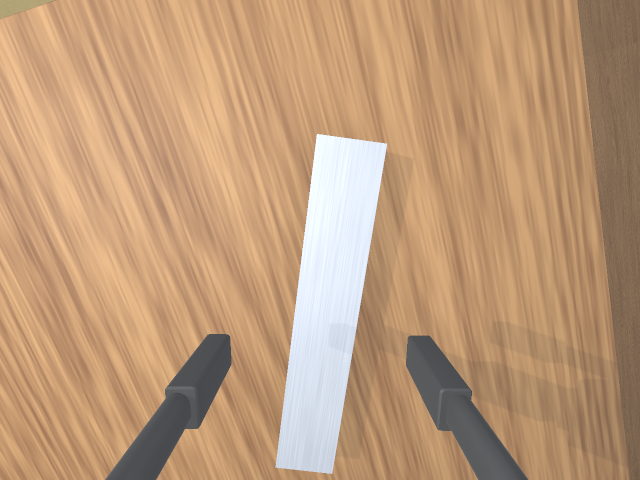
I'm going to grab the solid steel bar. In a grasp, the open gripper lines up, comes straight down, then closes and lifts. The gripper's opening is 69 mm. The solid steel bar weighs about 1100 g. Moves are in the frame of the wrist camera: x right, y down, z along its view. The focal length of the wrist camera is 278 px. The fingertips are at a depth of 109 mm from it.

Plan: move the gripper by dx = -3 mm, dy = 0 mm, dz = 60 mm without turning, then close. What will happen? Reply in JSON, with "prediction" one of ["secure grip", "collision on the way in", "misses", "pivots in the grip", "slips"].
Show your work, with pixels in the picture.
Open fingertips: [258, 311] and [371, 312]
Their height above the table: 6 mm
Way in: clear.
The fingers overlap it by 13 mm from their tips.
Width at the pads: 36 mm
Once gripped, the pads press on it about 5° from head-on.
Weight: about 1100 g
Center of mass: [325, 315], 1 mm horizontally from the middle of where it's gripped
The pads can hold that.
Answer: {"prediction": "secure grip"}

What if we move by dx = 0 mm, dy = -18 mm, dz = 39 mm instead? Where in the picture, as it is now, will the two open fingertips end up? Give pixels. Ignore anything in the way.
[254, 287] and [383, 288]

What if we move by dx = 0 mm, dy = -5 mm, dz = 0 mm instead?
[231, 336] and [406, 337]
